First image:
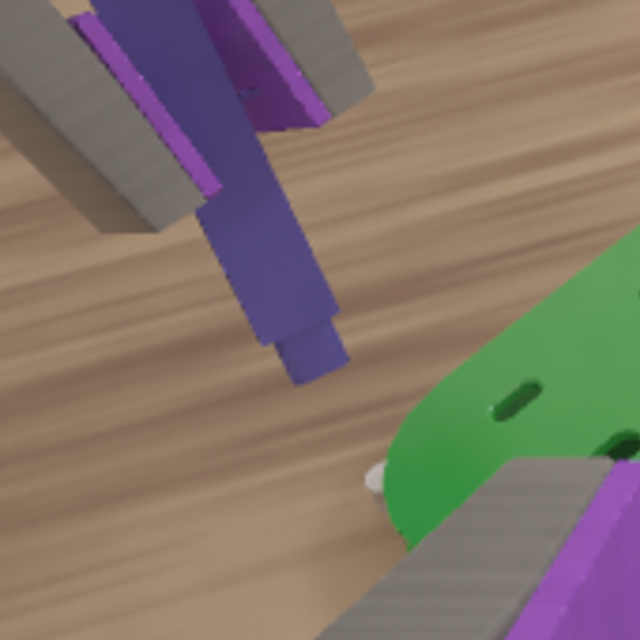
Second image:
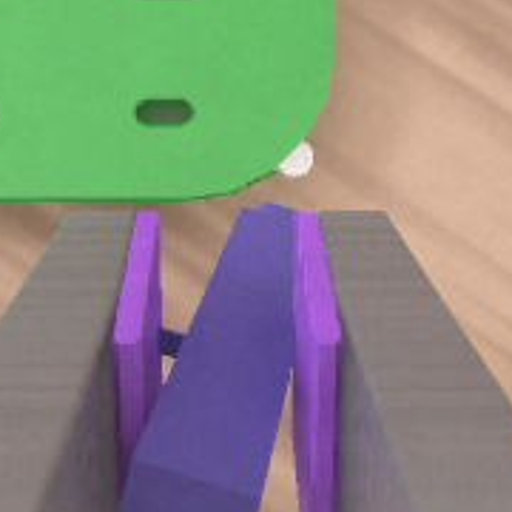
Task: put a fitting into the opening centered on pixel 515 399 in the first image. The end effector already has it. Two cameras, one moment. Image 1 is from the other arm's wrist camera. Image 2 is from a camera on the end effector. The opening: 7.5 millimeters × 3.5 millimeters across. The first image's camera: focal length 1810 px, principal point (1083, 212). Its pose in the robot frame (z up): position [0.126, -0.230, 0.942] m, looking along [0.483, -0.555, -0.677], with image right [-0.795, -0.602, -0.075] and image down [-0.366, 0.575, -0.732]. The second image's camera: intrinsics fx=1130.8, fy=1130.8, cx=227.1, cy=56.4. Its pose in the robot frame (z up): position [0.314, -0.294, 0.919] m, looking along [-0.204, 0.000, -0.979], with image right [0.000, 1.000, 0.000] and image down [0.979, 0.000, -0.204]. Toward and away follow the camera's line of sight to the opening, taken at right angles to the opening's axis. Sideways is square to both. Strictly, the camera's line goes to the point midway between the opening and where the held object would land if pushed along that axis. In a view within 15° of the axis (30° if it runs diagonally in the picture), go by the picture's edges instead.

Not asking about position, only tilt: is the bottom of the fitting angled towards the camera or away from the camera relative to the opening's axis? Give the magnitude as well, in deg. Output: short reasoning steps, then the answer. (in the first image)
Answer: If it were straight, the fitting would be seen about 49° from end-on
It's seen about 77° from end-on
Its back end leans 77 - 49 = 28° away from the camera, so its bottom points towards the camera
Answer: towards, 28°
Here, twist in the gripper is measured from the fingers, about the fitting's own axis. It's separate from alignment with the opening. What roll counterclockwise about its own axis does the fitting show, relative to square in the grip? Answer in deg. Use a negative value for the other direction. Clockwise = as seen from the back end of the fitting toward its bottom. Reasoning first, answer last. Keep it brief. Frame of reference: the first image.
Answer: Across its bottom, its midline runs from (294, 386) to (350, 360)
Square in the fingers, that would run from (295, 386) to (348, 359)
So it's rolled about 13° clockwise
Answer: -13
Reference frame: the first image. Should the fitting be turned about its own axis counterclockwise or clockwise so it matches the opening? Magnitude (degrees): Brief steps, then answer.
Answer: Across its bottom, its midline runs from (294, 386) to (350, 360)
Matched to the opening, that would run from (296, 387) to (348, 359)
So it's rolled about 16° clockwise
Answer: counterclockwise, 16°
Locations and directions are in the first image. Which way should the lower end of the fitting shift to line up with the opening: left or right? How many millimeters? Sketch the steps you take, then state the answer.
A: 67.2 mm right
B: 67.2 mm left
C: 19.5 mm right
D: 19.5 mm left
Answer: Bottom at (322, 373), opening at (515, 399)
Gap along the axis ≈ 10.3 mm
Pushed straight in, it lands at (351, 426)
Its miss has a component of 159.7 px left
Scale that way ≈ 8.18 px/mm
Offset = 159.7 / 8.18 = 19.5 mm
Answer: C
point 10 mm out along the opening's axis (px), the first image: (492, 347)
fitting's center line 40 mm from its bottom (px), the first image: (179, 79)
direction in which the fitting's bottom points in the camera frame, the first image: [0.30, 0.90, 0.30]
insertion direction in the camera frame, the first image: [0.07, 0.73, 0.68]
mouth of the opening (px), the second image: (164, 111)
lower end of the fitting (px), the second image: (284, 218)
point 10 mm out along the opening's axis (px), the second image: (160, 99)
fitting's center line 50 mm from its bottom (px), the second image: (206, 454)
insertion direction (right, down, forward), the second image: [0.00, 0.20, 0.98]
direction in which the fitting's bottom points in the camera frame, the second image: [0.17, -0.24, 0.96]
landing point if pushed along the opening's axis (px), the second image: (280, 223)
